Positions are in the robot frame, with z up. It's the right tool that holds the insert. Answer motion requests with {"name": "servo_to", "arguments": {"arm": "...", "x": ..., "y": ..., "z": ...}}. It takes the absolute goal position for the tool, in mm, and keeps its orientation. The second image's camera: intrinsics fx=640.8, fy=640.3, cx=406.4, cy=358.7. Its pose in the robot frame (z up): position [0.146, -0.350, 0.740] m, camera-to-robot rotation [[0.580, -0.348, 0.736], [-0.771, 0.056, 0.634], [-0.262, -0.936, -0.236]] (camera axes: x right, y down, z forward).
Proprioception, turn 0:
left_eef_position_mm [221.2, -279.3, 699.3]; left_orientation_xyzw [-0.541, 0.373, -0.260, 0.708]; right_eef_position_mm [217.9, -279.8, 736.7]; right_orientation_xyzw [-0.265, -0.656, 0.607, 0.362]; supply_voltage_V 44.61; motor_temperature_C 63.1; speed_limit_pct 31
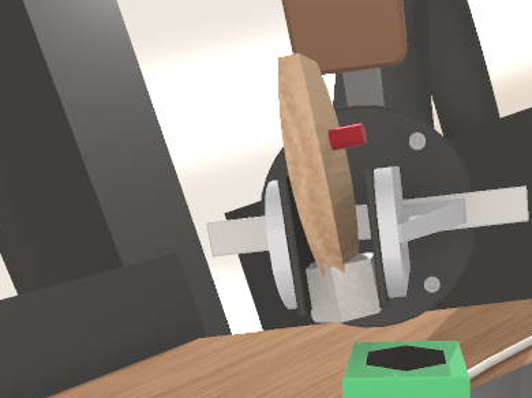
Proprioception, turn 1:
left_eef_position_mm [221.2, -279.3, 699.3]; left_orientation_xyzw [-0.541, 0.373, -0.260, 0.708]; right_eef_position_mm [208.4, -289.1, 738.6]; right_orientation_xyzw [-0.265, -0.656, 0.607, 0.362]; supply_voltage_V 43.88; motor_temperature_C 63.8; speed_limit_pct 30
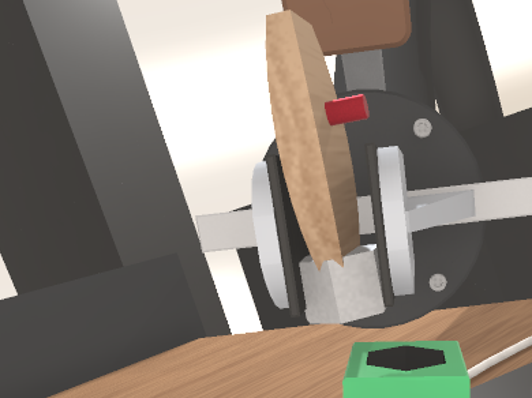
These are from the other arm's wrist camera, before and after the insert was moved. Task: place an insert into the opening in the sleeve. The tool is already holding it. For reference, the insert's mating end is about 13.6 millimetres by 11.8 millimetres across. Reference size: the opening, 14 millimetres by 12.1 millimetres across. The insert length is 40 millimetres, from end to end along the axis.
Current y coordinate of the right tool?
-289.1
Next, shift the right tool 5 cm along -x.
{"name": "servo_to", "arguments": {"arm": "right", "x": 158.4, "y": -289.1, "z": 738.6}}
